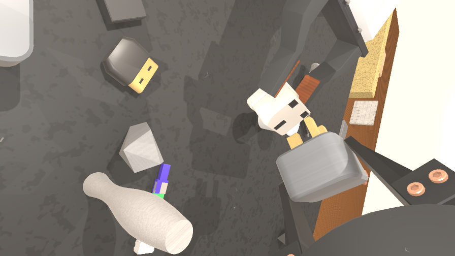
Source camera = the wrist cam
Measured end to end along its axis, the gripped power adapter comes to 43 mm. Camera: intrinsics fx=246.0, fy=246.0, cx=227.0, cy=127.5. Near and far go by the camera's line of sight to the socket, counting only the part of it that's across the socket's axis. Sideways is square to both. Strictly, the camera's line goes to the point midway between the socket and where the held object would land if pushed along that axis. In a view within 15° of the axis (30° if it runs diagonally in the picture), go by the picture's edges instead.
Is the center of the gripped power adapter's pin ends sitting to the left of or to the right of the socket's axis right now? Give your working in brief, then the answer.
Tip at (302,130), socket at (288,118)
Gap along the axis ≈ 13.5 mm
Pushed straight in, it lands at (291,116)
Its miss has a component of 3.5 px to the right
Scale that way ≈ 1.46 px/mm
Offset = 3.5 / 1.46 = 2.4 mm
Answer: right

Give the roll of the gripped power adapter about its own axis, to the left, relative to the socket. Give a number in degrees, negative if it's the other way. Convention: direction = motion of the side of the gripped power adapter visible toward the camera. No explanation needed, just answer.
+5

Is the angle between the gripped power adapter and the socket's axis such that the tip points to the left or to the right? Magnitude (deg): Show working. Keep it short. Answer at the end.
Tip at (302,130)
30 mm back along its center line: (321,171)
If it were straight, that would be at (330,166)
The difference has a component of 9.6 px to the left
At about 1.69 px/mm, that's 9.6 / 1.69 = 5.7 mm
Its rear end leans asin(5.7 / 30) = 11° that way, so its tip points to the right
Answer: right, 11°

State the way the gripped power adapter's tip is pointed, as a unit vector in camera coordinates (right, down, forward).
[-0.26, -0.83, 0.49]
